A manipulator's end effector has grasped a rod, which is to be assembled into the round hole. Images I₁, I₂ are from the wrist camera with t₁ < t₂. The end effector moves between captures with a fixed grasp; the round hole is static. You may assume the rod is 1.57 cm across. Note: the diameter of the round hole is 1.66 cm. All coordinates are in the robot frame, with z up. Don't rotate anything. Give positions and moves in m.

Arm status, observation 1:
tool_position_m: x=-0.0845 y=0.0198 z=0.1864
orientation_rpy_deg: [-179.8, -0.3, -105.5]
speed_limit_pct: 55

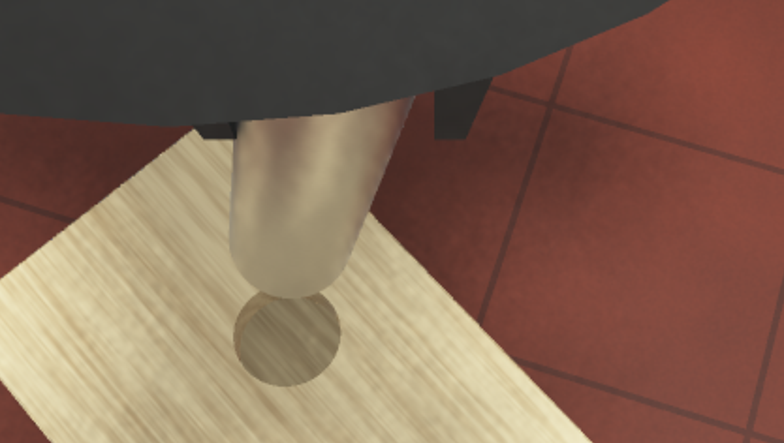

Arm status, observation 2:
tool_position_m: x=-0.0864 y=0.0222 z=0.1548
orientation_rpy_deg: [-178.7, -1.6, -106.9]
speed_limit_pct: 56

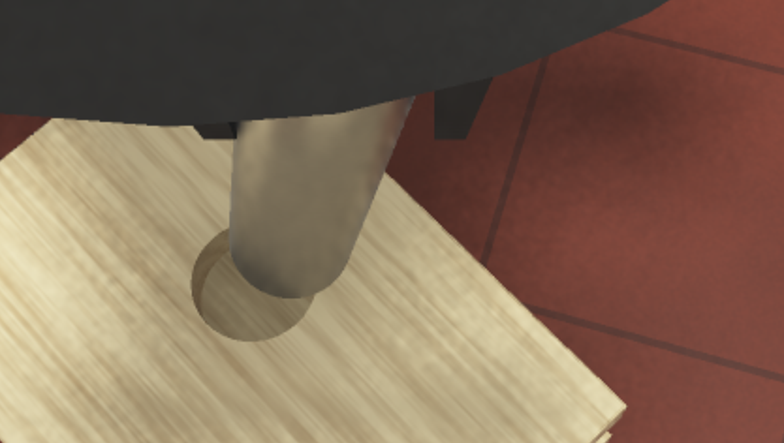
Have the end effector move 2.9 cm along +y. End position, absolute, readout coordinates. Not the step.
x=-0.0864 y=0.0512 z=0.1548
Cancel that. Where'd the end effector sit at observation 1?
x=-0.0845 y=0.0198 z=0.1864
